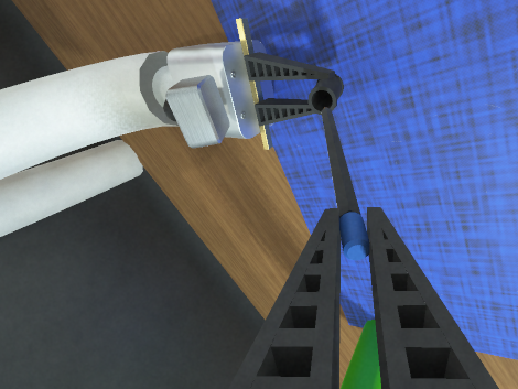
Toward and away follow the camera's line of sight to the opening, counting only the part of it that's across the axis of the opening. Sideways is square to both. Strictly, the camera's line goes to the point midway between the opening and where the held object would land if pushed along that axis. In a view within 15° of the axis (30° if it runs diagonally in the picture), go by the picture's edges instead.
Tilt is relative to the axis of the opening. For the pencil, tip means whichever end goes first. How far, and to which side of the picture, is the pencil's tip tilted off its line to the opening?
10.2° to the left
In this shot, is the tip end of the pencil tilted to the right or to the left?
It's tilted to the left.
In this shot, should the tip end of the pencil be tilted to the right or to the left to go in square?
It should be tilted to the right.
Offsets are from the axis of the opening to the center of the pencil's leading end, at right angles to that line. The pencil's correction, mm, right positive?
-3.9 mm
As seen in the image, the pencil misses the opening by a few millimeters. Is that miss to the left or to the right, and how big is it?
To the right, 3.9 mm
